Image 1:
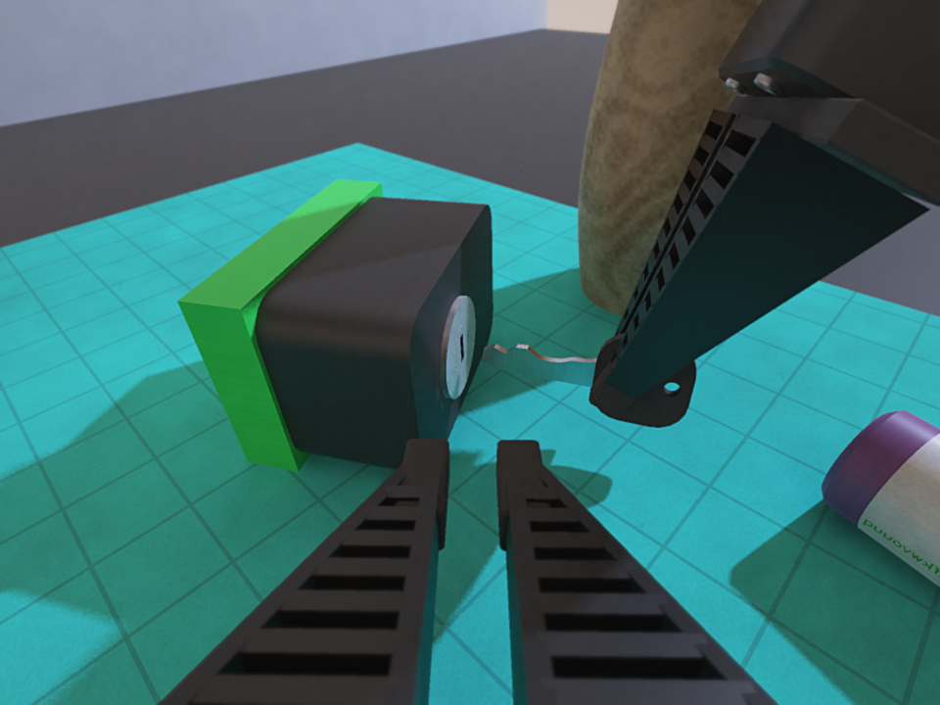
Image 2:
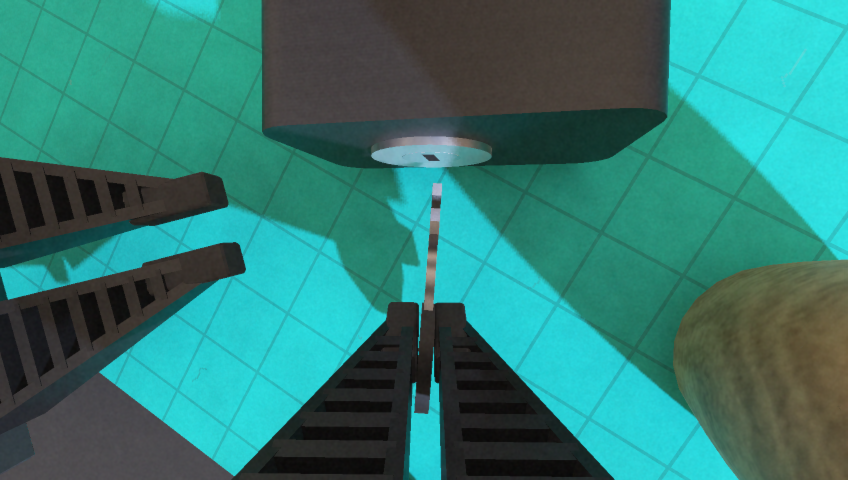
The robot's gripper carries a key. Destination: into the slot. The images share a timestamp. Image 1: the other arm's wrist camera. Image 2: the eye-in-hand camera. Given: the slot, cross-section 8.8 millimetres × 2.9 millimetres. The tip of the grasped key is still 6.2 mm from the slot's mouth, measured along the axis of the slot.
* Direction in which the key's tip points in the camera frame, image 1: [-0.94, -0.18, 0.27]

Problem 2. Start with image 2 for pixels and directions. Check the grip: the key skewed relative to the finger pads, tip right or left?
Right
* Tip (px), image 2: [437, 183]

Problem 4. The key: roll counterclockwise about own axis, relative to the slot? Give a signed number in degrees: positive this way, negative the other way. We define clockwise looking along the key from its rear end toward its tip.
-11

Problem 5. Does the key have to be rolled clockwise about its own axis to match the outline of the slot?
No
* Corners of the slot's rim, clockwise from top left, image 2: [421, 154], [433, 154], [440, 160], [429, 161]
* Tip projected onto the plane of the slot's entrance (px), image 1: [463, 348]
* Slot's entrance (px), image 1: [461, 348]

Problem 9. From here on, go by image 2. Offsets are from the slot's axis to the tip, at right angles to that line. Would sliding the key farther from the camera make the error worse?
Yes
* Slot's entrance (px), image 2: [431, 157]
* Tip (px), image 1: [484, 351]
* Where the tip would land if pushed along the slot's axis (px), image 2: [437, 158]
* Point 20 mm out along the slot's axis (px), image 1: [532, 357]
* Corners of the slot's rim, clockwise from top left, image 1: [462, 332], [464, 357], [461, 363], [459, 338]

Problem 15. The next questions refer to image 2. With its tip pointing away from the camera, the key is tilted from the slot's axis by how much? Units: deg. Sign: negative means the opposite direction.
-1

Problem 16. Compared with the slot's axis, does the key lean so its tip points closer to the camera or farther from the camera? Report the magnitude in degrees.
Closer, 1°
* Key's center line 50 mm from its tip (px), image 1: [670, 386]
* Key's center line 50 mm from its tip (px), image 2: [422, 381]

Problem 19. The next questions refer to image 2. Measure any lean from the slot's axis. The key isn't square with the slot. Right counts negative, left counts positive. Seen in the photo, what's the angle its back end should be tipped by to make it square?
-4°

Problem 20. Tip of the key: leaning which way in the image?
Right
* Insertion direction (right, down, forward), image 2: [0.01, -1.00, -0.03]
